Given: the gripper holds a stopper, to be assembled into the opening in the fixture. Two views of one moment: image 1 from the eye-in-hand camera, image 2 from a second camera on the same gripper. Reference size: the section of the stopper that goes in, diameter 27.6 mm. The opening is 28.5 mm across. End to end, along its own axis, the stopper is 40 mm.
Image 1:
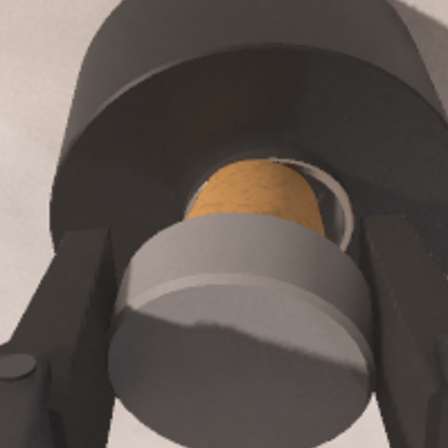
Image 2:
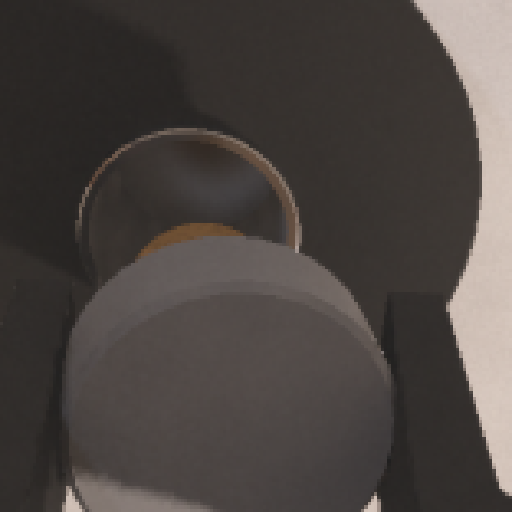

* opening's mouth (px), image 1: (268, 230)
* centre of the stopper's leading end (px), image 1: (258, 208)
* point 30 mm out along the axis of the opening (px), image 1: (280, 350)
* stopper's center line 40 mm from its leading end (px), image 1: (236, 379)
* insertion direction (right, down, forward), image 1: [-0.02, -0.64, 0.76]
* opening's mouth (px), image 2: (188, 237)
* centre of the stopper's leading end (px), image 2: (199, 291)
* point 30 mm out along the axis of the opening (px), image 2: (176, 328)
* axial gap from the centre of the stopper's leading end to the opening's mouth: 2.5 mm
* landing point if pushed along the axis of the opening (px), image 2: (200, 283)
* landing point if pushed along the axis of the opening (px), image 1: (257, 200)

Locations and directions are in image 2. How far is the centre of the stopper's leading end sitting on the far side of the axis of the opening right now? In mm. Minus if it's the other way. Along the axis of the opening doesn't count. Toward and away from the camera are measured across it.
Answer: +7.0

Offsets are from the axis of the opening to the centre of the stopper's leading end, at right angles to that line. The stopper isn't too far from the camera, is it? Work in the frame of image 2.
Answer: Yes, it is.

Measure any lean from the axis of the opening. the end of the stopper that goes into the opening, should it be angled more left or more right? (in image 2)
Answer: right

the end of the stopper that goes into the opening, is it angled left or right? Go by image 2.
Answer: left

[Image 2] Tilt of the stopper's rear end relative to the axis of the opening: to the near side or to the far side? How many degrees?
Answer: far side, 0.2 degrees
